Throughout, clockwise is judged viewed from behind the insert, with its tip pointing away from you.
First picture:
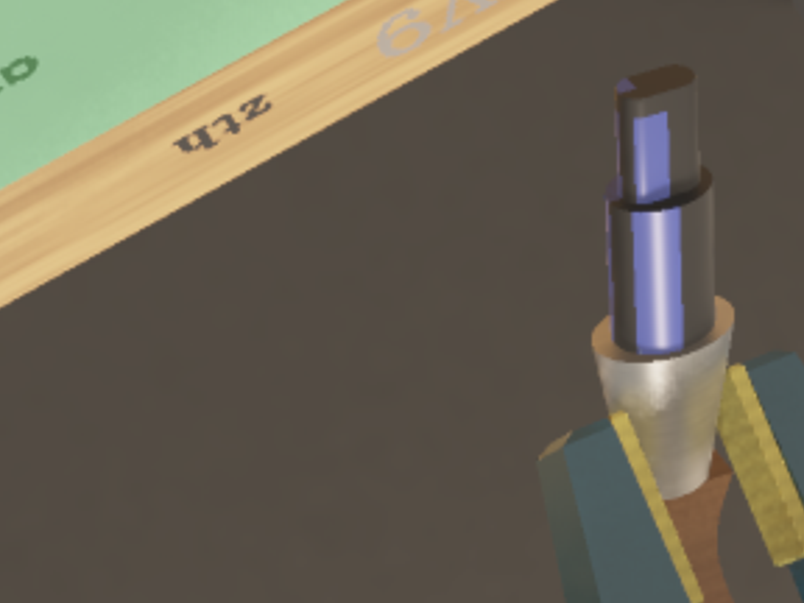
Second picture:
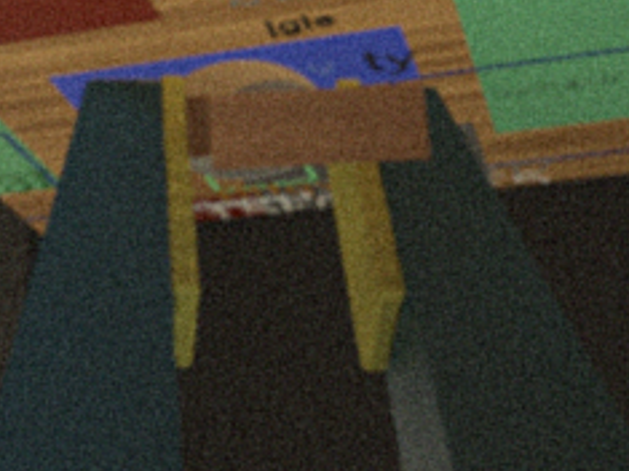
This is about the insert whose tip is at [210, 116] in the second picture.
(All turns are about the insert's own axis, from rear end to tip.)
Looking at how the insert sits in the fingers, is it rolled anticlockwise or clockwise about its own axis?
Anticlockwise
